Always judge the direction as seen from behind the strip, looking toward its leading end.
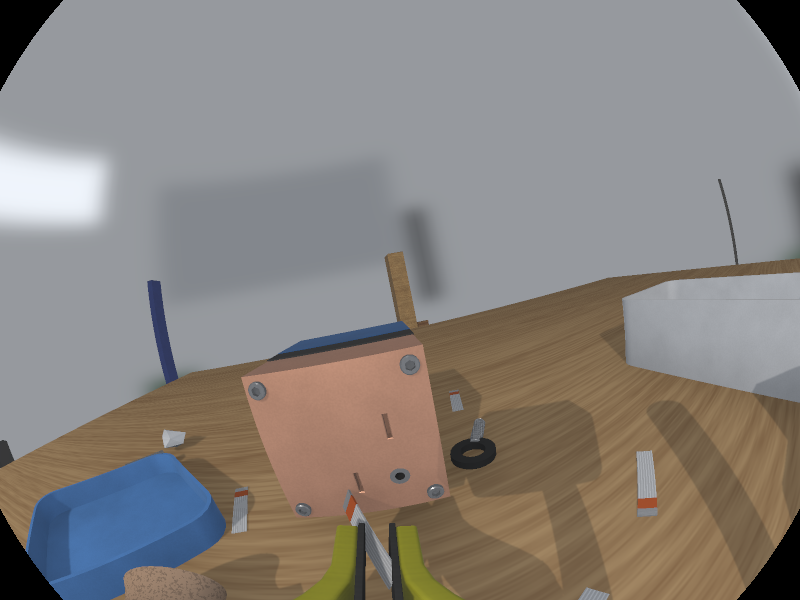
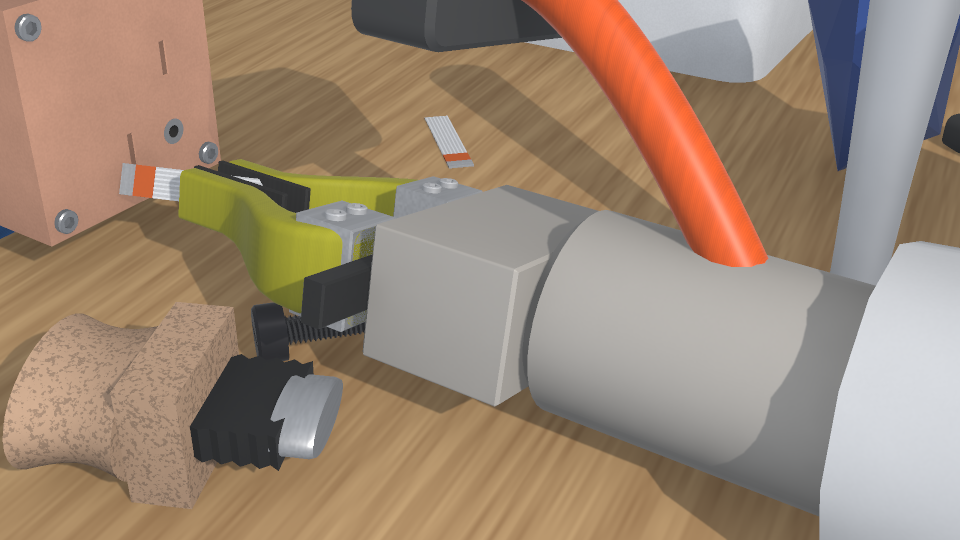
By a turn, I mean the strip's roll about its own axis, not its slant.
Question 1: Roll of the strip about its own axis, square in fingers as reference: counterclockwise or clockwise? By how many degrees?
16.6° clockwise
